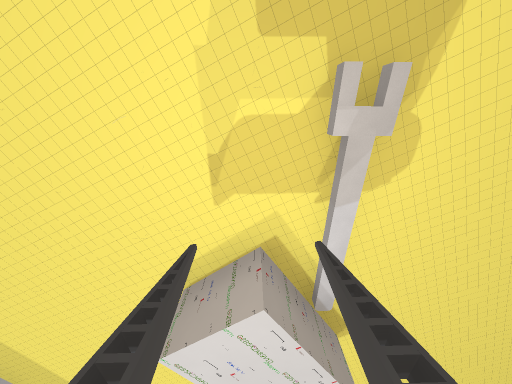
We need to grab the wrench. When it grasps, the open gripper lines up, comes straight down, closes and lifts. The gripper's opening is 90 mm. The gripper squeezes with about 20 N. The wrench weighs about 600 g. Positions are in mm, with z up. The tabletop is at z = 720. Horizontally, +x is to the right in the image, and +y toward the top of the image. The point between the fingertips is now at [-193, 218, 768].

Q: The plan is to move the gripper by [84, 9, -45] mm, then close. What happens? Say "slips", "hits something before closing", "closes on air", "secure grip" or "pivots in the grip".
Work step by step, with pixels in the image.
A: Open fingertips: [296, 206] and [389, 204]
Their height above the table: 4 mm
Way in: clear.
The fingers overlap it by 9 mm from their tips.
Width at the pads: 20 mm
Once gripped, the pads press on it head-on.
Weight: about 600 g
Center of mass: [342, 207], 1 mm horizontally from the middle of where it's gripped
The pads can hold that.
Answer: secure grip

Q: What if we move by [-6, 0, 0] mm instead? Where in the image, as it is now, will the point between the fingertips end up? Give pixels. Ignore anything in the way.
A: [248, 245]

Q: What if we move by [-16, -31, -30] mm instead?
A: [238, 250]

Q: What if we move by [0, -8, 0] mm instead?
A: [256, 253]
